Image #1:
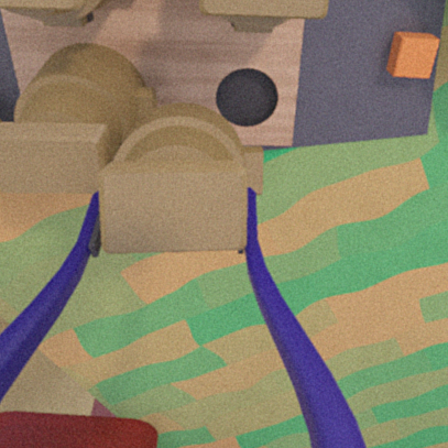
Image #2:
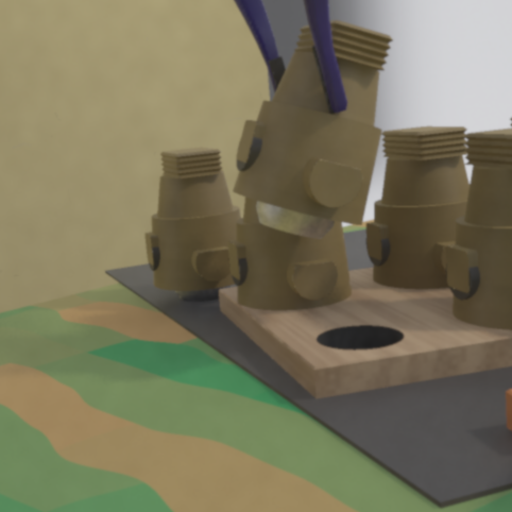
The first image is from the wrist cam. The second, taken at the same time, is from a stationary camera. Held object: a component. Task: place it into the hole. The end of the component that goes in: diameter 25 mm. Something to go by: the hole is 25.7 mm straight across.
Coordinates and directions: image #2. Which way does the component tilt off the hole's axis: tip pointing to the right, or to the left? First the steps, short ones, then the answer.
Tip at [290, 230]
50 mm back along its center line: [333, 73]
If it were straight, that would be at [278, 69]
The difference has a component of 54.8 px to the right
At about 3.31 px/mm, that's 54.8 / 3.31 = 16.6 mm
Its tail end leans asin(16.6 / 50) = 19° that way, so its tip points to the left
=> left
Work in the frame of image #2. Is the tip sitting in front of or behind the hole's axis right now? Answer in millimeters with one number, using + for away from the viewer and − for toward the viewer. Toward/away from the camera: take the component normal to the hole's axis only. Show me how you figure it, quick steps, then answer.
Image #2: tip at [290, 230], hole at [359, 337]
Image #1: tip at [184, 160], hole at [247, 98]
Let g be the gap along the axis, d the offset away from image #2's camera, and s the offset to the right in image #2
s ≈ -18.6 mm
In image #2 it looks 34.6 mm out along the axis: 0.96 g + 0.29 d + 0.01 s = 34.6
In image #1 it looks -24.7 mm across the axis (right is positive): -0.88 d + 0.48 s = -24.7
Solving: g = 30.8 mm, d = 17.9 mm
=> 17.9
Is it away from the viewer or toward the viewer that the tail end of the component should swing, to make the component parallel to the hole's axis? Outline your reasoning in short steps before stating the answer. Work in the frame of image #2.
If it were straight, the component would be seen about 81° from end-on
It's seen about 85° from end-on
Its tail end leans 85 - 81 = 4° away from the viewer, so its tip points toward the viewer
=> toward
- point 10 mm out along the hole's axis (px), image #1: [248, 108]
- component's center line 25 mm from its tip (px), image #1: [182, 175]
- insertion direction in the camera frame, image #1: [-0.07, -0.51, 0.86]
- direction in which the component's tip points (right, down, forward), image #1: [-0.12, -0.20, 0.97]
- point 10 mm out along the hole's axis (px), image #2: [357, 304]
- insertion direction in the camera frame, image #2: [0.10, 0.98, 0.18]
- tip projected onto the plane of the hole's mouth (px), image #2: [297, 324]
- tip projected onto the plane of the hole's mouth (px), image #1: [190, 122]
